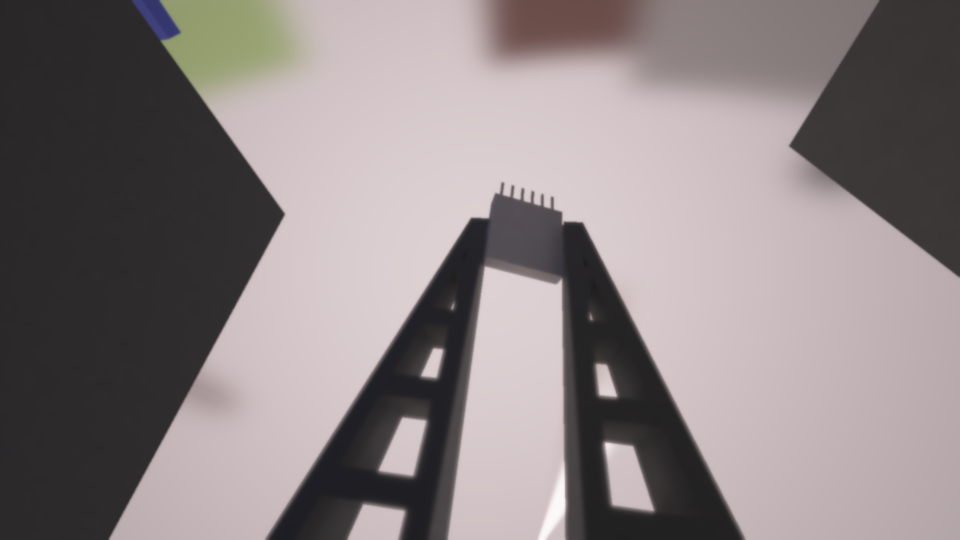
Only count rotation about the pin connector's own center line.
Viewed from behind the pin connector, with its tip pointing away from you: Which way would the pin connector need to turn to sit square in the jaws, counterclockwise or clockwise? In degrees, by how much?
counterclockwise, 18°

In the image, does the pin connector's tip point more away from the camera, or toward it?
away
